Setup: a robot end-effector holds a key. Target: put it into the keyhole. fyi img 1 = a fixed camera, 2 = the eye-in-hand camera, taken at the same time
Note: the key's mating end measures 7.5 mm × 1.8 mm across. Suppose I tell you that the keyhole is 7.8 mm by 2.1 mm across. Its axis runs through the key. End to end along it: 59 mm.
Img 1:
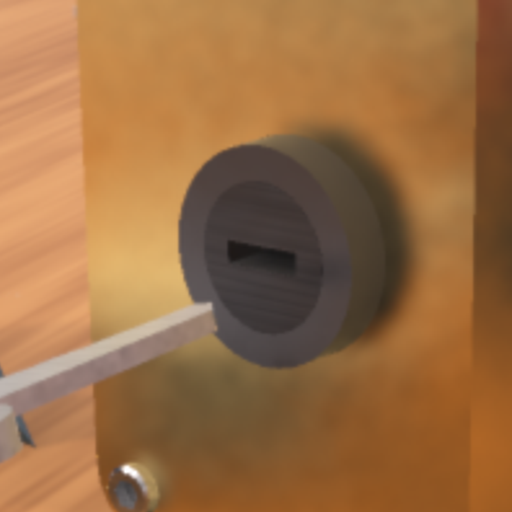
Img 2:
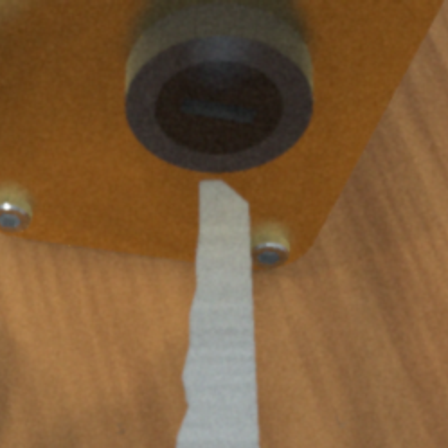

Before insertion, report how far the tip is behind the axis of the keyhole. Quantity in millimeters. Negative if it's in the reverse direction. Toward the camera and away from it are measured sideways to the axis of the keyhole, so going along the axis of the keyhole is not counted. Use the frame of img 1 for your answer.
1
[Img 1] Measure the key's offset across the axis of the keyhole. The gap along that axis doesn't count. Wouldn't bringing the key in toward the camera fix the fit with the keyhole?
Yes
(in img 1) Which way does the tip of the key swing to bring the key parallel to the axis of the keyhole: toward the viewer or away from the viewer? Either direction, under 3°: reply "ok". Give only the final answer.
ok
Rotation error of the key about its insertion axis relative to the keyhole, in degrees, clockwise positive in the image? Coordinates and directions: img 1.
-13.9
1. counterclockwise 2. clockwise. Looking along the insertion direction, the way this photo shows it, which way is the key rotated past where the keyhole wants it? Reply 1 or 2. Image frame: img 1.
1
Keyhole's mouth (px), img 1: [262, 258]
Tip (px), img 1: [204, 314]
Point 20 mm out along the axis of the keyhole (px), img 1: [101, 311]
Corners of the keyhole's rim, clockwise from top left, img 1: [228, 239], [296, 252], [297, 277], [228, 263]
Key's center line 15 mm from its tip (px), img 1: [85, 363]
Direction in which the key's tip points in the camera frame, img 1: [0.67, -0.34, 0.66]
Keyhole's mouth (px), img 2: [218, 110]
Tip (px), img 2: [210, 186]
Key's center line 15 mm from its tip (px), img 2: [213, 310]
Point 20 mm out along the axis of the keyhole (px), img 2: [218, 266]
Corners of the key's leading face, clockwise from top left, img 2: [199, 181], [221, 180], [221, 191], [200, 192]
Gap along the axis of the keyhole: 8 mm
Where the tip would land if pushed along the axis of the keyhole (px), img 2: [211, 131]
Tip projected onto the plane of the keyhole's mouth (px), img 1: [262, 294]
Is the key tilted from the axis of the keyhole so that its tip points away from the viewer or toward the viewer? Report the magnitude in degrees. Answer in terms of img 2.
2.3° toward
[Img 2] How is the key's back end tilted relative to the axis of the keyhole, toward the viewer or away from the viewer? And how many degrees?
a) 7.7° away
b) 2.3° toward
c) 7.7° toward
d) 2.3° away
d
